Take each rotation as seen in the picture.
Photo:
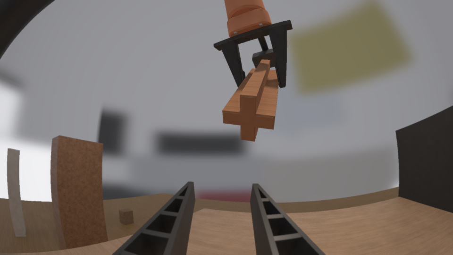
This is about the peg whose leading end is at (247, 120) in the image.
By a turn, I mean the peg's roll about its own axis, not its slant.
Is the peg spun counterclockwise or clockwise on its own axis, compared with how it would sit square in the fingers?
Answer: clockwise

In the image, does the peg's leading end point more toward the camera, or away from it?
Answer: toward
